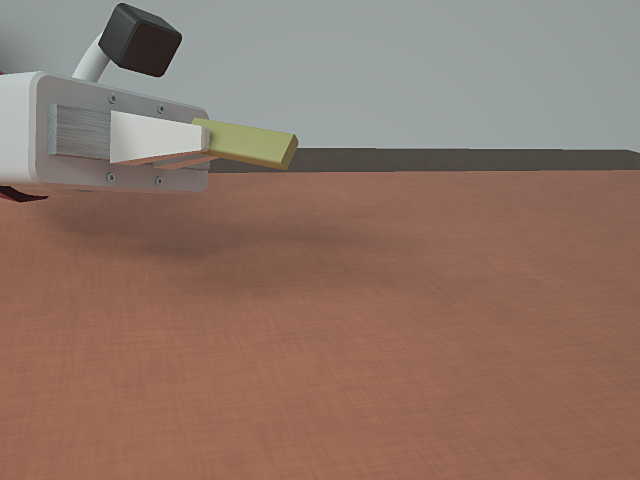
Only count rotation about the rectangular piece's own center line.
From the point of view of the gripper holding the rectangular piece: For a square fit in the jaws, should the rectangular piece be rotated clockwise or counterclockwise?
clockwise
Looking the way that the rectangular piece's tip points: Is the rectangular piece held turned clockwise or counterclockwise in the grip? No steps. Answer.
counterclockwise
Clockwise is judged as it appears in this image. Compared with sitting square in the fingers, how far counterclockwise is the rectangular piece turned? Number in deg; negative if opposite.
-31
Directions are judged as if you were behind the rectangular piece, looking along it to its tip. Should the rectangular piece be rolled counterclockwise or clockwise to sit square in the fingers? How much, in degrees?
clockwise, 31°
